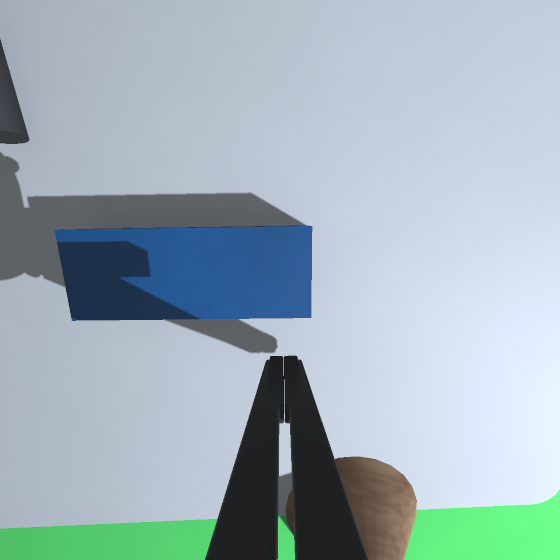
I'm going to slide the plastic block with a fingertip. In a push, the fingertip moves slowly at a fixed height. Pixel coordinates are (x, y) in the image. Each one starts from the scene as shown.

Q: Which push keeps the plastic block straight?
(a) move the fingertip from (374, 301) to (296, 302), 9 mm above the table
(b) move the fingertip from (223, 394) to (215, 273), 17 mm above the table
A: (a)

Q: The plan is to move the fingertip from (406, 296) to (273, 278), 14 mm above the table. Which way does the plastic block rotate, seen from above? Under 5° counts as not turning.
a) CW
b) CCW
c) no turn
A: c

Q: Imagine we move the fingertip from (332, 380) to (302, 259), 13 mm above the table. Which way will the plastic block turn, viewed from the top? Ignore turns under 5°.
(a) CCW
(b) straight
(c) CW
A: a

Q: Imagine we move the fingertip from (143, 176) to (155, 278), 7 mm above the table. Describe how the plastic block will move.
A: It slides, and turns counterclockwise by about 25° (seen from above).

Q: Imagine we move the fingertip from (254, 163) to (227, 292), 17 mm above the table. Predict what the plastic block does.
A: It slides, and turns clockwise by about 25° (seen from above).

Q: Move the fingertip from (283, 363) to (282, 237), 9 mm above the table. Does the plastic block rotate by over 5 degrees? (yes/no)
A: yes

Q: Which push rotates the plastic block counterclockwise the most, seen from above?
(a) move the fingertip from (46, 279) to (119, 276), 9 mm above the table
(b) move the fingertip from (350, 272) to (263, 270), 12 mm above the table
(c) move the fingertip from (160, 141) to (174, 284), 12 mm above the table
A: (c)

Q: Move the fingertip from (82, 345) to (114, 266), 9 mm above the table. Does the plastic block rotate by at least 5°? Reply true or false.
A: true

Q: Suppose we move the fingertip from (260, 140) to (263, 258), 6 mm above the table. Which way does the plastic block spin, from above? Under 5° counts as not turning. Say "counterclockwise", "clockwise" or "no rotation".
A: clockwise

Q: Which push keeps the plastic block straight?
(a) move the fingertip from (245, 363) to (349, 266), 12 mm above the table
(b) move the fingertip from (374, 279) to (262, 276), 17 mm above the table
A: (b)
